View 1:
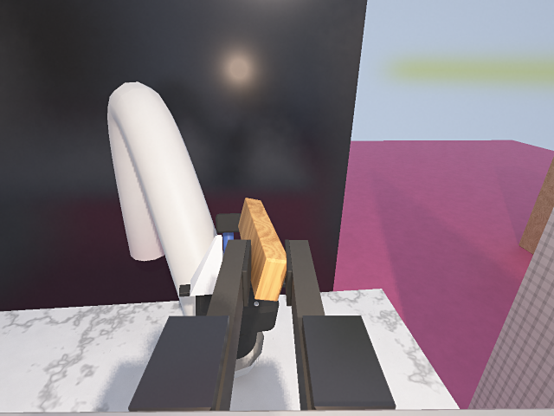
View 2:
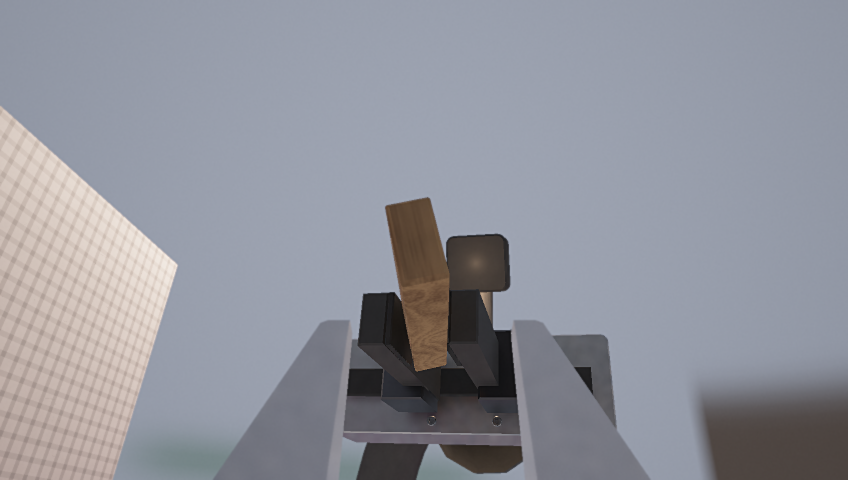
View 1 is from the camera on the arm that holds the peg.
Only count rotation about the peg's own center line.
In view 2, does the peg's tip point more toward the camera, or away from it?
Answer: Toward

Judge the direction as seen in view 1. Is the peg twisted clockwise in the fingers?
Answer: Yes
